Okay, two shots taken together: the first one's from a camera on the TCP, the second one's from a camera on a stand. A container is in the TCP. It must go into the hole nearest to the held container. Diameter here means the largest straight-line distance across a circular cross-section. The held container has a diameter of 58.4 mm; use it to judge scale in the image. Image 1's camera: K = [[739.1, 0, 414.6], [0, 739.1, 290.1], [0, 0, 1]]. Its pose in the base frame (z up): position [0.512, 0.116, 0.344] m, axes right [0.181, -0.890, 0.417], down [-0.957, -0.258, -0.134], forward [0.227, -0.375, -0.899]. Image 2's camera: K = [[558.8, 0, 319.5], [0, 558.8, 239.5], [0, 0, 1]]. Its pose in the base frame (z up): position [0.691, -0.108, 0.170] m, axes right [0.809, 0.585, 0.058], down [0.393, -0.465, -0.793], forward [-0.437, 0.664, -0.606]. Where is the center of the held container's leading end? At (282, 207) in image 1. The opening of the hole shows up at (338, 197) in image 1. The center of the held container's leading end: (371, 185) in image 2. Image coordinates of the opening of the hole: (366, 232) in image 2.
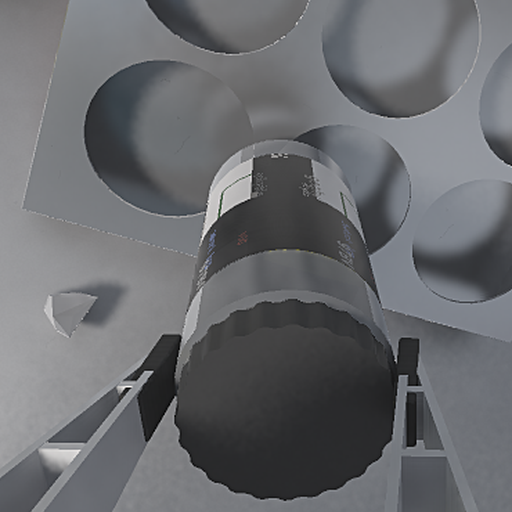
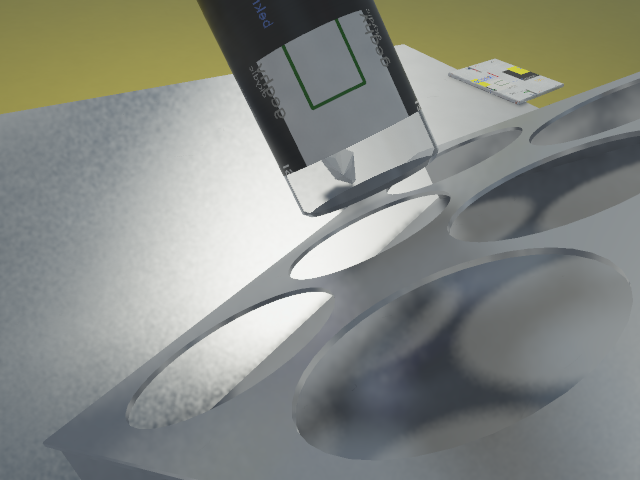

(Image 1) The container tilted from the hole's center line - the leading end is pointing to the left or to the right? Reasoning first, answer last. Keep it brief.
Leading end at (282, 207)
50 mm back along its center line: (284, 263)
If it were straight, that would be at (291, 263)
The difference has a component of 7.0 px to the left
At about 2.88 px/mm, that's 7.0 / 2.88 = 2.4 mm
Its tail end leans asin(2.4 / 50) = 3° that way, so its leading end points to the right
=> Right

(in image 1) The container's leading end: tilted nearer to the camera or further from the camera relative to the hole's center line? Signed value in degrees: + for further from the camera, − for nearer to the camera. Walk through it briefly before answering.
If it were straight, the container would be seen about 23° from end-on
It's seen about 23° from end-on
Its tail end leans 23 - 23 = 0°
=> 0

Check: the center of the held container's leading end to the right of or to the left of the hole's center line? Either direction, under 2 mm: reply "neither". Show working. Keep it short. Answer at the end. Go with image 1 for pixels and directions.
Leading end at (282, 207), hole at (338, 197)
Gap along the axis ≈ 10.8 mm
Pushed straight in, it lands at (280, 197)
Its miss has a component of 55.8 px to the left
Scale that way ≈ 2.37 px/mm
Offset = 55.8 / 2.37 = 23.5 mm
=> Left

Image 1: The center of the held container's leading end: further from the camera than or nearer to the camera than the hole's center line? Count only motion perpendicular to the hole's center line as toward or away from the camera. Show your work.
Image 1: leading end at (282, 207), hole at (338, 197)
Image 2: leading end at (371, 185), hole at (366, 232)
Let g be the gap along the axis, d the offset away from image 1's camera, and s the offset to the right in image 1
s ≈ -23.5 mm
In image 1 it looks -3.3 mm out along the axis: 0.39 g + 0.91 d + 0.09 s = -3.3
In image 2 it looks 15.7 mm out along the axis: 0.97 g + 0.04 d - 0.23 s = 15.7
Solving: g = 10.9 mm, d = -6.0 mm
=> Nearer
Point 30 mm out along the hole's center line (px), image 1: (348, 226)
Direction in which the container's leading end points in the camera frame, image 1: [-0.17, -0.49, 0.86]
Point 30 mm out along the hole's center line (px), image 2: (329, 157)
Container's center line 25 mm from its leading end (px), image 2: (343, 127)
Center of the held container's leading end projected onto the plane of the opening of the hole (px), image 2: (383, 209)

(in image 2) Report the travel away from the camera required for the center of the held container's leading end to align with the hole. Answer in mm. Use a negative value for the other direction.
-22.5

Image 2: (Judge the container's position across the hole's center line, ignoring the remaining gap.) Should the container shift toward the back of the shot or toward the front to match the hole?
Toward the front
